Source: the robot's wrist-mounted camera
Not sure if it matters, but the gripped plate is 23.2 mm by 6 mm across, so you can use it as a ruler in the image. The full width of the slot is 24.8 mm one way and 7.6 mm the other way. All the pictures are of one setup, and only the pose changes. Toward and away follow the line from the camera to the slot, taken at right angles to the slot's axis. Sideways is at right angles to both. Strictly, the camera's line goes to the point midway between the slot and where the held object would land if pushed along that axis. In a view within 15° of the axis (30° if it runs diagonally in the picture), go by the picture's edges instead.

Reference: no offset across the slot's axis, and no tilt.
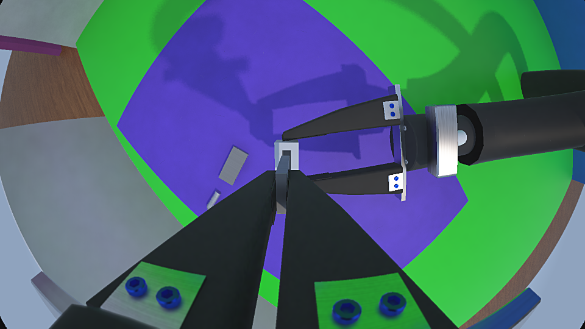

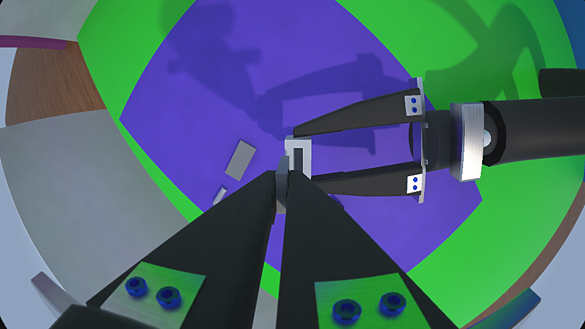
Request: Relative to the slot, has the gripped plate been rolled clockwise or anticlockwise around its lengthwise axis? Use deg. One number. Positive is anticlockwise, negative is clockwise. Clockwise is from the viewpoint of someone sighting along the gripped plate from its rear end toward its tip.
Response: 0.0

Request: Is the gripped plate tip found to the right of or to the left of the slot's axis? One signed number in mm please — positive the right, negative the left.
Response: -8.5

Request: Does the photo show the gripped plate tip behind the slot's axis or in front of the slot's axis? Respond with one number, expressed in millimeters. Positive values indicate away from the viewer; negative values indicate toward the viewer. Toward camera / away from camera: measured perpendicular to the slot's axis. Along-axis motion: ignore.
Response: +5.7

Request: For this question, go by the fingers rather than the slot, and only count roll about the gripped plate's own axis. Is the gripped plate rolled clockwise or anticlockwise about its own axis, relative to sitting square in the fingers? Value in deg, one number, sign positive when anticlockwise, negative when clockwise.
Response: 0.0

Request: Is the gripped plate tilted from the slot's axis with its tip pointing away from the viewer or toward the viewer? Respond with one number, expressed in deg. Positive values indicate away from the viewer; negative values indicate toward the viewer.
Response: +3.6

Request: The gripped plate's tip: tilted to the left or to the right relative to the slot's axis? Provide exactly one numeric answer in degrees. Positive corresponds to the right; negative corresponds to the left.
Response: -1.9
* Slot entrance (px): (298, 163)

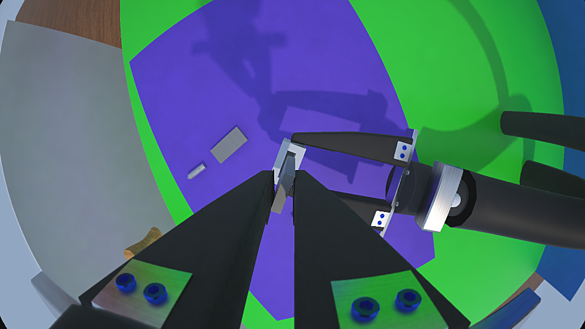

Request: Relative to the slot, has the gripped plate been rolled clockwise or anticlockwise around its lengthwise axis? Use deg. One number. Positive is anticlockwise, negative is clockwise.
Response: 0.0

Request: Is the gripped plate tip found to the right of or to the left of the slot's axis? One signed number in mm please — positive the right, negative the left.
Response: +0.3

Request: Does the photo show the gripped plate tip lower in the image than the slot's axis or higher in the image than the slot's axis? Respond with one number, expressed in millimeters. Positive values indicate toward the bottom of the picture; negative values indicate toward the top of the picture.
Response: 0.0

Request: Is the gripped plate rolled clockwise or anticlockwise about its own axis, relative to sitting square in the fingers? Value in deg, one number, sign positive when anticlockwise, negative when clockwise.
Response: -21.0

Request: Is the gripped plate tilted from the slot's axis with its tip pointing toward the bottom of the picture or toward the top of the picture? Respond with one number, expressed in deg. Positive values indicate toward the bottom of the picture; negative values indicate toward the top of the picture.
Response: +0.1

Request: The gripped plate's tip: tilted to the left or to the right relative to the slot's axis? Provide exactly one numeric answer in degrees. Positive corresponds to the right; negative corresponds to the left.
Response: +0.1
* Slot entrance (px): (286, 165)

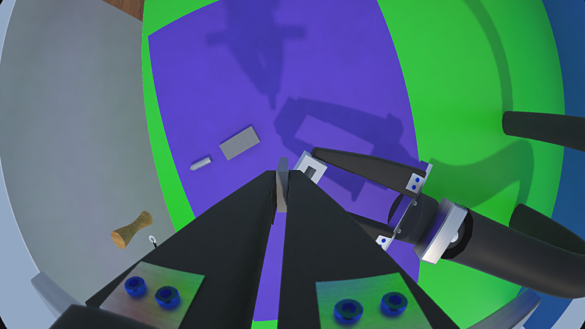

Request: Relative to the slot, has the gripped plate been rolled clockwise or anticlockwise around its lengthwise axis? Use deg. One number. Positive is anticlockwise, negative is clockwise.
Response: +31.0

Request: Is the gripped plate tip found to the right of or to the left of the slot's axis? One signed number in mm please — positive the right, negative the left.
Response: -16.1

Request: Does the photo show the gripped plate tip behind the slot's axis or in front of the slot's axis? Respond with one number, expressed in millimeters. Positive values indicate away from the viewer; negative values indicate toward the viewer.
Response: -10.1

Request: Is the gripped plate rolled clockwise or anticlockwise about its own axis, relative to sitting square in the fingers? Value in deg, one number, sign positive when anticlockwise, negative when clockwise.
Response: 0.0

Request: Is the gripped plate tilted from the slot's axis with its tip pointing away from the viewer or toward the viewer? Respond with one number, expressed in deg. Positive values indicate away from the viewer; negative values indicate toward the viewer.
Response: +2.6

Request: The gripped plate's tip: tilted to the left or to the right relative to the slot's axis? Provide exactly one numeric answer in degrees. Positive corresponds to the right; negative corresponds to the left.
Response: -1.2
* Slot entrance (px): (304, 180)

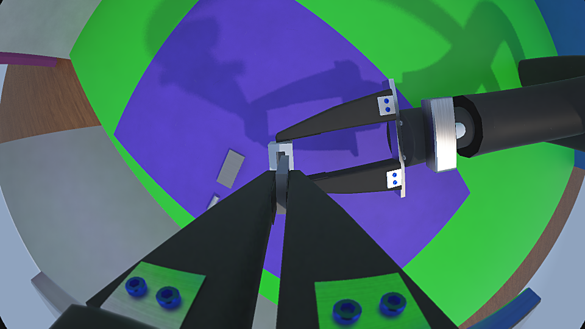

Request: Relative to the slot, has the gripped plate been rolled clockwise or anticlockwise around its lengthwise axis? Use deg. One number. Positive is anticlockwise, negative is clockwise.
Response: -2.8

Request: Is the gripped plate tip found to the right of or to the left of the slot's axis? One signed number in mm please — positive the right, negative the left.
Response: +4.2

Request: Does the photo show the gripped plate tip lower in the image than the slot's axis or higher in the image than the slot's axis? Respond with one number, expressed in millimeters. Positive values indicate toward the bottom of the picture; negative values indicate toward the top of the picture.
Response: -1.1

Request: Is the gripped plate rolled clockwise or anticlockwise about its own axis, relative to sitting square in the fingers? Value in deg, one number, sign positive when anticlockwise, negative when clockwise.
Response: 0.0

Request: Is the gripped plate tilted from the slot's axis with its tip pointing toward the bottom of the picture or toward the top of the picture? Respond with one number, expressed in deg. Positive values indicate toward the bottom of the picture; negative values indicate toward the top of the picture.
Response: 0.0

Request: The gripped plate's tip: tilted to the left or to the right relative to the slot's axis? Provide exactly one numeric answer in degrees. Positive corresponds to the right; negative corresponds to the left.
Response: 0.0
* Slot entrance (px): (281, 165)

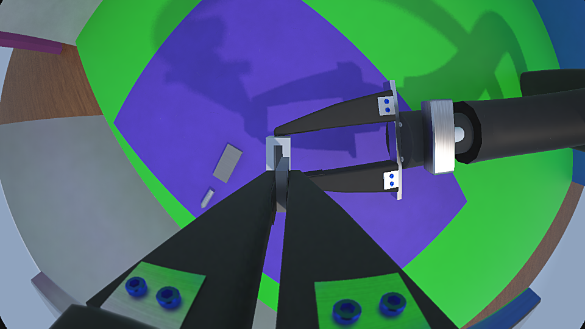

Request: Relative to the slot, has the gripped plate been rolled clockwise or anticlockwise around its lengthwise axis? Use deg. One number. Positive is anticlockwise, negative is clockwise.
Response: +0.5

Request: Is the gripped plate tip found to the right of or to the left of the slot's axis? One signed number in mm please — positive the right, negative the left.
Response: +7.0

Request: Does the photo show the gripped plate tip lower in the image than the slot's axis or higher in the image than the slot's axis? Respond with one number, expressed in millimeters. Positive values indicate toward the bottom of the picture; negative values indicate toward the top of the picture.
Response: +6.0

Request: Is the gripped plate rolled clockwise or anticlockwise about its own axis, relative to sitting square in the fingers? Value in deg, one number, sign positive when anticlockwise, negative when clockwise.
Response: 0.0

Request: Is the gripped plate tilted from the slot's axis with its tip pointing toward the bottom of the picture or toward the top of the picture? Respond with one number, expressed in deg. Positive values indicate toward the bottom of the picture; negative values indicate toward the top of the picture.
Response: +2.1

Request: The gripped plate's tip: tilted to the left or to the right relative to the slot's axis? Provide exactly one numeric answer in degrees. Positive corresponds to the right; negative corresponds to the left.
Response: 0.0
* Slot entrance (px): (278, 159)

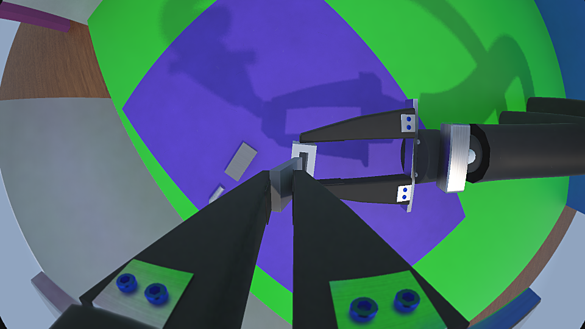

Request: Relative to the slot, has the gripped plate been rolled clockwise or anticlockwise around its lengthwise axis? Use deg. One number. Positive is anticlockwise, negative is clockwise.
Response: +5.5

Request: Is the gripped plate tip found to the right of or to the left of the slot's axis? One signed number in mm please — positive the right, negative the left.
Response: -4.0

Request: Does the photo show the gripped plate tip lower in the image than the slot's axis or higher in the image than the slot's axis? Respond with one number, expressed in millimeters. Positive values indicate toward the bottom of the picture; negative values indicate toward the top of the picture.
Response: -0.4

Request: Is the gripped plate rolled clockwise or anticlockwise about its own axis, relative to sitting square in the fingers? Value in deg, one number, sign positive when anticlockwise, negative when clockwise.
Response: -0.4

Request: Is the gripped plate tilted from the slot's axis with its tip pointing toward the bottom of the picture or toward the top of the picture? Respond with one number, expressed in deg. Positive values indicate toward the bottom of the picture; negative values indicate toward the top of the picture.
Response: +2.5

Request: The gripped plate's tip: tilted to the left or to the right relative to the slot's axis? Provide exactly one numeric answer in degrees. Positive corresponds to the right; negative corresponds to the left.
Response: +15.1
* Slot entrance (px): (302, 166)

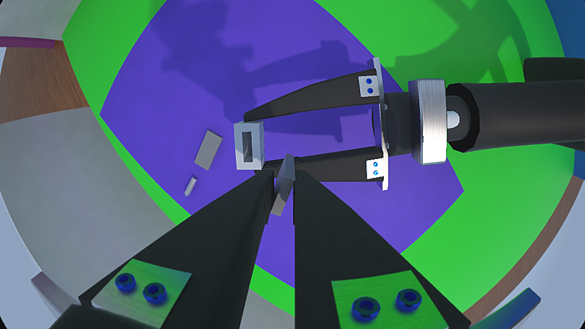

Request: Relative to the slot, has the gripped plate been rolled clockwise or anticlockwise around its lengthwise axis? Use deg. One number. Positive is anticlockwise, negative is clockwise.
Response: -21.3

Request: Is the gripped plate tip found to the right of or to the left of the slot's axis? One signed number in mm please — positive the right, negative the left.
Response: +33.3

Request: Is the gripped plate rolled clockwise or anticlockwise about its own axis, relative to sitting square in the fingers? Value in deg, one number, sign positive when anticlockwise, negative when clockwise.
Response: -21.3

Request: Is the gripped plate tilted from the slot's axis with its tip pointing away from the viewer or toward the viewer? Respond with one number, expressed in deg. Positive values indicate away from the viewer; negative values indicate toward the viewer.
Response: +0.6

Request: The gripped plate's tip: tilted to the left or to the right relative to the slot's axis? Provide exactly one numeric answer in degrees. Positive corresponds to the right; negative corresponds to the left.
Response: -0.9
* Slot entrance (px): (247, 147)
